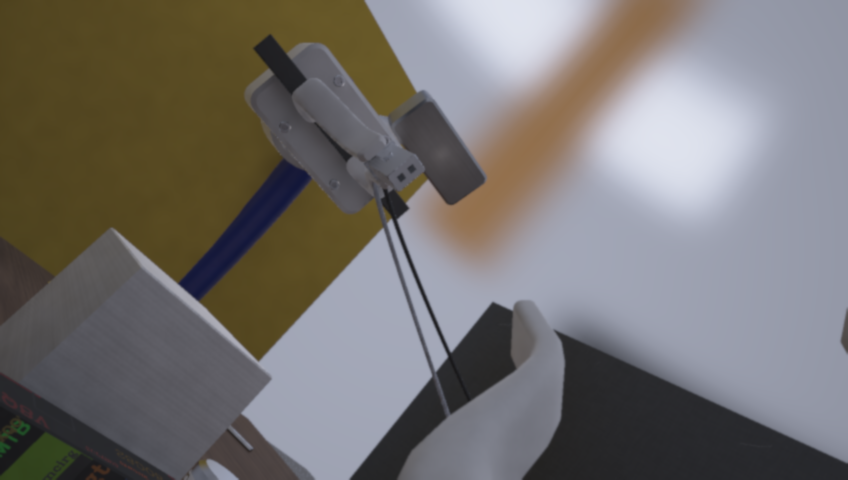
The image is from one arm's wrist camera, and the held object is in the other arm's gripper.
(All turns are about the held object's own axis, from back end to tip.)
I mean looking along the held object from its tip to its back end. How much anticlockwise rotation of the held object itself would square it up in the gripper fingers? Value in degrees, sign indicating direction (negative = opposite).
1
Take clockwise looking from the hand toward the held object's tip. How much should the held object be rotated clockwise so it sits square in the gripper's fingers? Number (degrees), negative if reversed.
1
